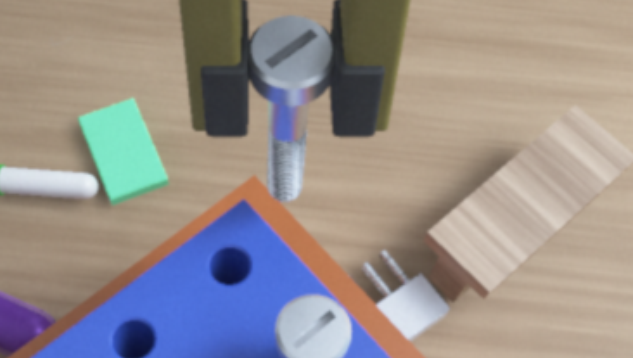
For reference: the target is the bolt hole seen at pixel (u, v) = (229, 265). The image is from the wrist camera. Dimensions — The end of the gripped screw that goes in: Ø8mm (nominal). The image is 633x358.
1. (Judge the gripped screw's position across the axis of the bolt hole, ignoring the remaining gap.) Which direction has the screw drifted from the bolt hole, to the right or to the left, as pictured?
It has drifted to the right.

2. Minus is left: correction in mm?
-13 mm

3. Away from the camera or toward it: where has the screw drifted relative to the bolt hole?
Away from it

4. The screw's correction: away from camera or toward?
Toward the camera.
